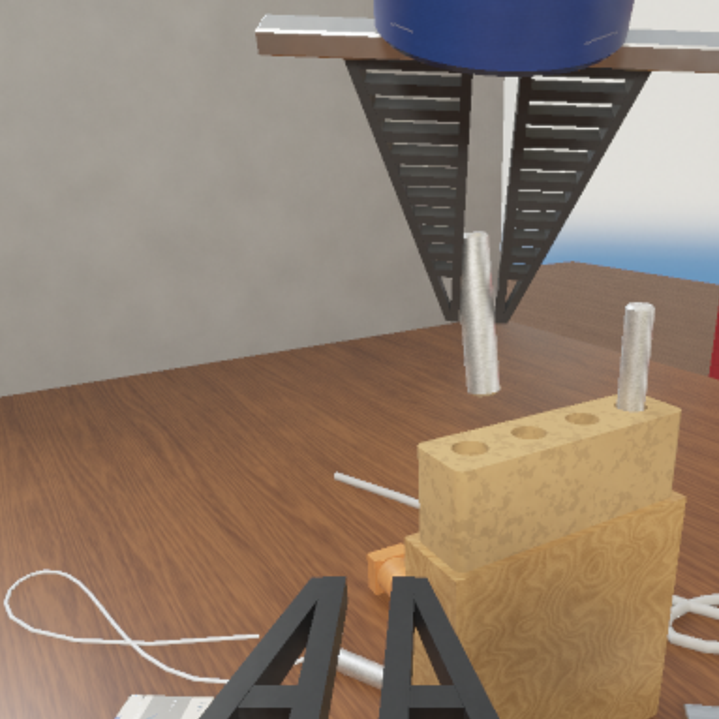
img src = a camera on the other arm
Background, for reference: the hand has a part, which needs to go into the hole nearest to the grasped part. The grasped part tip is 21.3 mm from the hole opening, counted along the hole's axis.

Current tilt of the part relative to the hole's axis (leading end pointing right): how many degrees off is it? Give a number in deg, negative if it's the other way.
5

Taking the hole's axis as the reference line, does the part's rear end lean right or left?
left

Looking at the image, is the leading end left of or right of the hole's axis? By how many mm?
4.7 mm right

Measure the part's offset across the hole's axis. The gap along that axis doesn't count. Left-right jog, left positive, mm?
4.7 mm

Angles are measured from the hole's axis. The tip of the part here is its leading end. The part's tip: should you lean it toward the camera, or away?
away

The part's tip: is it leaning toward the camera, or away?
toward
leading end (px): (483, 393)
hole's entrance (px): (470, 448)
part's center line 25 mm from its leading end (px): (478, 321)
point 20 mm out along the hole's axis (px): (470, 395)
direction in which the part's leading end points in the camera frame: [0.10, 0.95, 0.30]
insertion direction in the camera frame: [0.01, 0.93, 0.36]
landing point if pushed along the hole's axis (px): (483, 449)
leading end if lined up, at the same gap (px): (470, 392)
